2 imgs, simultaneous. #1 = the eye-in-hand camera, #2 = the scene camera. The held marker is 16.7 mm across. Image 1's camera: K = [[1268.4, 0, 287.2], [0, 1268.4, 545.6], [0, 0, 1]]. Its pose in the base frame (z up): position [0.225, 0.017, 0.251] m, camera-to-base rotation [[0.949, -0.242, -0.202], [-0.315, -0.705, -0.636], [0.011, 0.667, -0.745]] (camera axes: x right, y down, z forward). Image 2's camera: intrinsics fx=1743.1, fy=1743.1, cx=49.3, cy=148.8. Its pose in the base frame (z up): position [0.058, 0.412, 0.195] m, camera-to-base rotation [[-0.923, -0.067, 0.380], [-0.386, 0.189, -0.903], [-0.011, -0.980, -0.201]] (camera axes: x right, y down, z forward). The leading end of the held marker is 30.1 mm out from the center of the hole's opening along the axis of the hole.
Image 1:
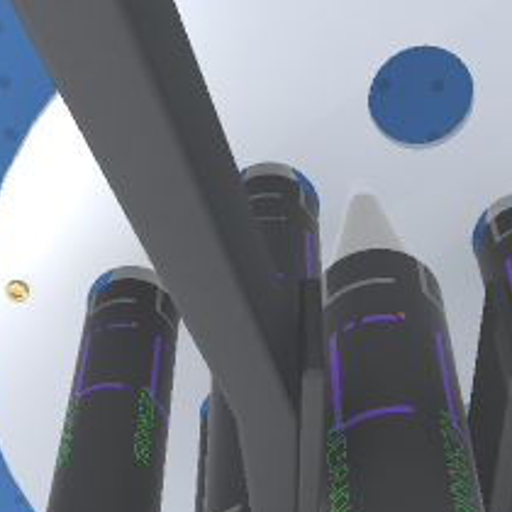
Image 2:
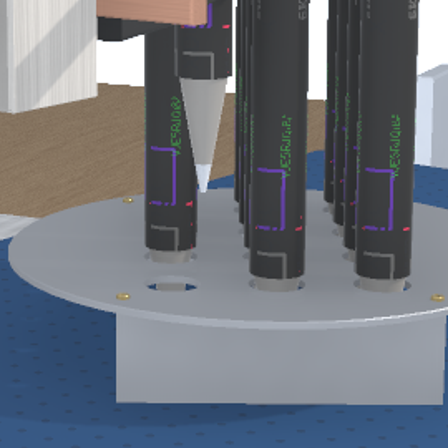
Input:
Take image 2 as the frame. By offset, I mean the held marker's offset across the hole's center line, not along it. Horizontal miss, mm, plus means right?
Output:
9.1 mm
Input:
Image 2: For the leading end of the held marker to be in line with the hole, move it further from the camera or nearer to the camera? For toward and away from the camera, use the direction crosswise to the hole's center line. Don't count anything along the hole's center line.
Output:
Further
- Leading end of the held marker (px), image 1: [360, 181]
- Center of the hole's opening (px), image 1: [421, 99]
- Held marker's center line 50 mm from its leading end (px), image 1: [383, 378]
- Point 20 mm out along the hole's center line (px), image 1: [433, 152]
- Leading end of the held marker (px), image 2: [203, 191]
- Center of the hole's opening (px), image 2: [172, 283]
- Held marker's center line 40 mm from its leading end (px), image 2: [203, 57]
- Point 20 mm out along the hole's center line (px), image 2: [172, 219]
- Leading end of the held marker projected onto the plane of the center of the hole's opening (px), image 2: [202, 290]
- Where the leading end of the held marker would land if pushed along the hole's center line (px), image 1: [350, 97]
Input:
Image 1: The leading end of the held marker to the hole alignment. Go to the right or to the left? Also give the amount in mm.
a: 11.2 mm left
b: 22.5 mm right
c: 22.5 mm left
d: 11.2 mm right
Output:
d
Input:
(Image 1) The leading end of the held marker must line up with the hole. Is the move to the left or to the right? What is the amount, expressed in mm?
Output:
Right, 11.2 mm
